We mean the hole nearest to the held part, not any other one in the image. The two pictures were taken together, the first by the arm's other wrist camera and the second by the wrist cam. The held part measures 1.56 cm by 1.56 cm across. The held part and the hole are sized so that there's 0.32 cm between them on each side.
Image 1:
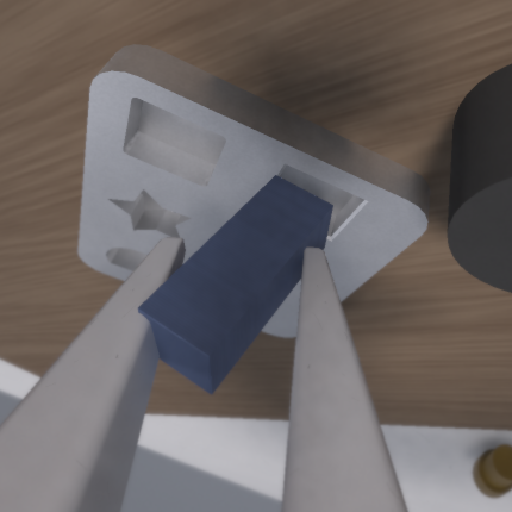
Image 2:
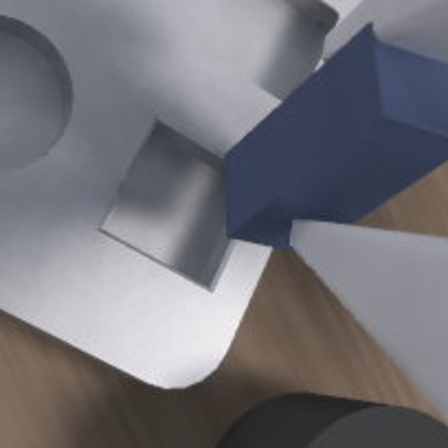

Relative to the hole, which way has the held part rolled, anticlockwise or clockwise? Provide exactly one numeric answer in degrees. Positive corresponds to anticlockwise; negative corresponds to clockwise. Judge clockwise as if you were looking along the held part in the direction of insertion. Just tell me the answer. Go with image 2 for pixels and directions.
18.7
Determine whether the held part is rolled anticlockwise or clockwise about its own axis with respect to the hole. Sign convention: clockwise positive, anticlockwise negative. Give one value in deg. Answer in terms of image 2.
-18.7
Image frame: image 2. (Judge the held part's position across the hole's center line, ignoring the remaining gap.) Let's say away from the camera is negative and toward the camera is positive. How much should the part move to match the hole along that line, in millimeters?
+10 mm
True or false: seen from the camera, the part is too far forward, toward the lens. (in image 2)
False
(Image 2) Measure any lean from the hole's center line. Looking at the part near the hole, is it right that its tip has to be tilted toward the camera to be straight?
No
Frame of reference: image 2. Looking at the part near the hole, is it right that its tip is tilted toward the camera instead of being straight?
Yes
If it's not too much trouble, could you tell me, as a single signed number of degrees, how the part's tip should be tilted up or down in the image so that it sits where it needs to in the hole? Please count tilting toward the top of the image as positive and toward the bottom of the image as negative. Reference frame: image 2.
+14.2°
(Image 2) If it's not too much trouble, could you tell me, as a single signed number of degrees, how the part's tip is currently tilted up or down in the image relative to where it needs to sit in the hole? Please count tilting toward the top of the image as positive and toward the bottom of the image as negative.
-14.2°
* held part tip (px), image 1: (301, 211)
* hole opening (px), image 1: (310, 205)
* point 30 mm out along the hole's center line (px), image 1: (279, 309)
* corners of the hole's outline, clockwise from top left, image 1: (286, 166), (364, 201), (330, 238), (259, 209)
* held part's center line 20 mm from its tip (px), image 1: (249, 270)
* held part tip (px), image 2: (264, 205)
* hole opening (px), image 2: (185, 202)
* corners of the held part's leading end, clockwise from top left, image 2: (223, 155), (299, 175), (305, 255), (225, 238)
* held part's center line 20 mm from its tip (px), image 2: (331, 152)
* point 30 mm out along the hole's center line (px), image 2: (254, 178)
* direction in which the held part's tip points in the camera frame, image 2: [-0.52, 0.46, 0.72]
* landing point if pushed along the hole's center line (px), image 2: (241, 211)
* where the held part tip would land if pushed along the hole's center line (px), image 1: (311, 180)
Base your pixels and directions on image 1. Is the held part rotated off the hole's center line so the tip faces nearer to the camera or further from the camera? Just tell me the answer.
further
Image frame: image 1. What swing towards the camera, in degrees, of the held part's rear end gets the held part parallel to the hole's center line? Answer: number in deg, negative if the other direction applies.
-4.3
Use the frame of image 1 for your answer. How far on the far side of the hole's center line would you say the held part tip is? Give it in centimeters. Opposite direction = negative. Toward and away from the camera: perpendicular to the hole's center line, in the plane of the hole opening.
-1.1
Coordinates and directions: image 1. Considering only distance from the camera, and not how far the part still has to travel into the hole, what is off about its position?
It is too close to the camera
